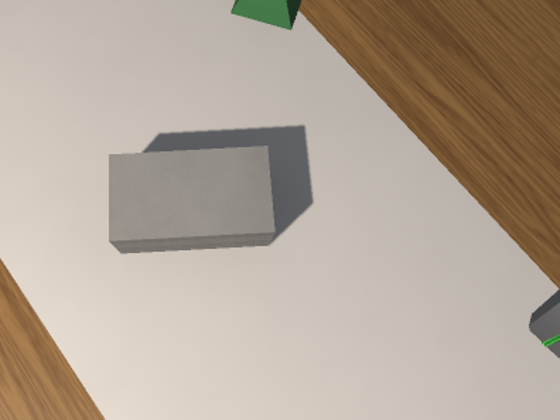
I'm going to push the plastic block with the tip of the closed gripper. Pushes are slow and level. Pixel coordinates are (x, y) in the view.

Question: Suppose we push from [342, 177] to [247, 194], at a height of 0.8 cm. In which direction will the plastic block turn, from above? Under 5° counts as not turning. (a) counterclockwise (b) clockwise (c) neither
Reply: c
